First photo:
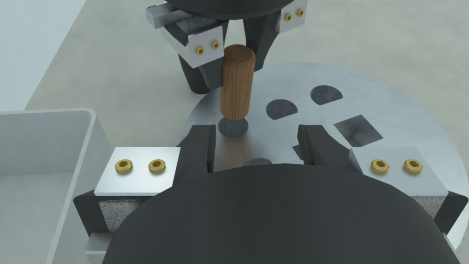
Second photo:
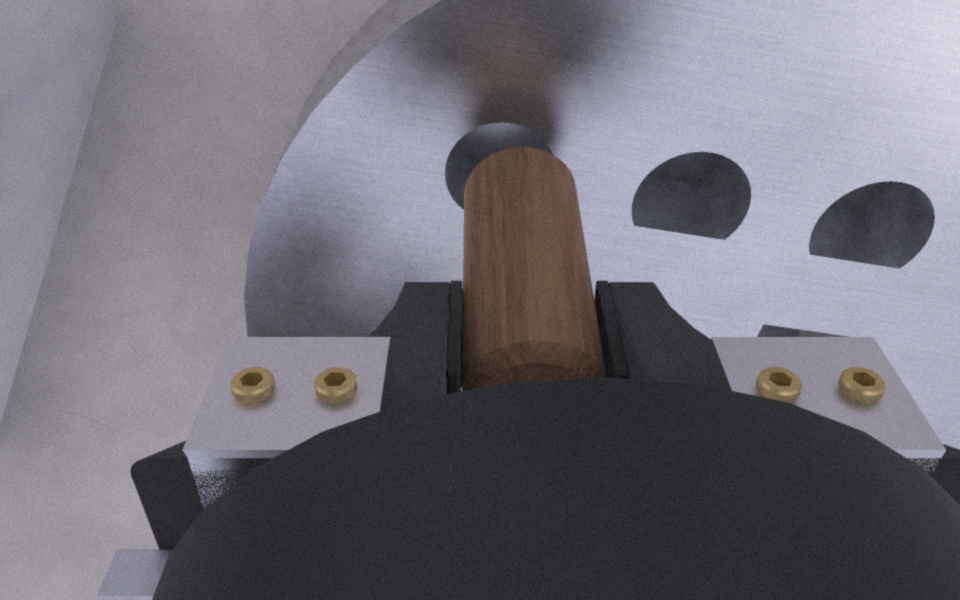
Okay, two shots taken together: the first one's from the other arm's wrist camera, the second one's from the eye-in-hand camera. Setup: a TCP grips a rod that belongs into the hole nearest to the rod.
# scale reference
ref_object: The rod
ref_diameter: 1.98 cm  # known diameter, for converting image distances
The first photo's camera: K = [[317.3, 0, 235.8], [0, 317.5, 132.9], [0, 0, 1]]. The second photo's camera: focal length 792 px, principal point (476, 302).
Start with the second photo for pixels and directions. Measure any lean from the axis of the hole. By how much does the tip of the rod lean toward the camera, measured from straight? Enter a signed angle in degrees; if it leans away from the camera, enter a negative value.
5°
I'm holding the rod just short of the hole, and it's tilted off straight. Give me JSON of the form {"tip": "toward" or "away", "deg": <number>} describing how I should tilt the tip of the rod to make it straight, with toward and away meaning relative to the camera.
{"tip": "away", "deg": 5}
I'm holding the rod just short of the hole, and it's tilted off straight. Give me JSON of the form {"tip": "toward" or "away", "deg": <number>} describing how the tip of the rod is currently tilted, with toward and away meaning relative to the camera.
{"tip": "toward", "deg": 5}
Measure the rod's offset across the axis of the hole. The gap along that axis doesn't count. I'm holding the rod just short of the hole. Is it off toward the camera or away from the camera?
It's off toward the camera.
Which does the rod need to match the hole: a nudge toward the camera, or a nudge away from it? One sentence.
It needs a nudge away from the camera.
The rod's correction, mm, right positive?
-3.3 mm
